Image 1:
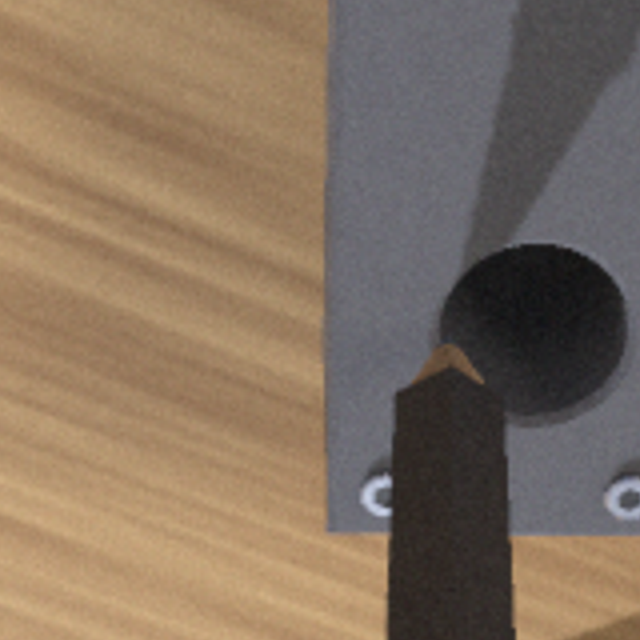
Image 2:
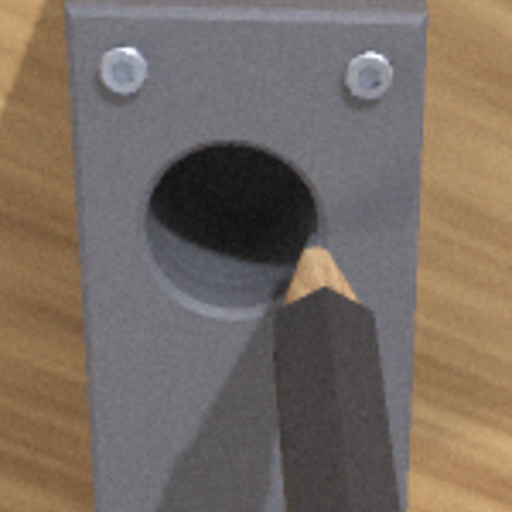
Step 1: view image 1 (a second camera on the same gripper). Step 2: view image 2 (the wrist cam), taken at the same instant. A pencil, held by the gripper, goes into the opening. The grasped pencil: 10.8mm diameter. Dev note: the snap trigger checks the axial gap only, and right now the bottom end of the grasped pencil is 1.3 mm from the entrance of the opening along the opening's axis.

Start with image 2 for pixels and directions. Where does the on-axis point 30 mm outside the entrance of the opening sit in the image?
(225, 376)
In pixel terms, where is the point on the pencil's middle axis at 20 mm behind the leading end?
(324, 348)
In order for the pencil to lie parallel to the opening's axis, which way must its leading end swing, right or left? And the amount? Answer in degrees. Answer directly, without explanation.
3° right
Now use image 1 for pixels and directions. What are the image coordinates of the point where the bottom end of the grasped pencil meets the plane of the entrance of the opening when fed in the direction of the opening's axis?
(446, 335)
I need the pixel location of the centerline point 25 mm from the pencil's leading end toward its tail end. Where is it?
(448, 459)
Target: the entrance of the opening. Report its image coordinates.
(534, 335)
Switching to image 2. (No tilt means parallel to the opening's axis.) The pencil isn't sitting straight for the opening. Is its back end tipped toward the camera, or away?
Away
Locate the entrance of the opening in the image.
(232, 232)
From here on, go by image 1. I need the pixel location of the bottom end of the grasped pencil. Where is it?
(447, 341)
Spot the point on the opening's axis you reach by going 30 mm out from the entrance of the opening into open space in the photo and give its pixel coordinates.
(560, 506)
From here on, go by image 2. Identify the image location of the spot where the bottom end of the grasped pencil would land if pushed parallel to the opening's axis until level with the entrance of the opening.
(313, 233)
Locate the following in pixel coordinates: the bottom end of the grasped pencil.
(313, 238)
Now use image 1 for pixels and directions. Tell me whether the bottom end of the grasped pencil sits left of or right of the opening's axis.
left
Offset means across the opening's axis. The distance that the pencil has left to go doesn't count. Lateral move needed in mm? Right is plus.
8.0 mm
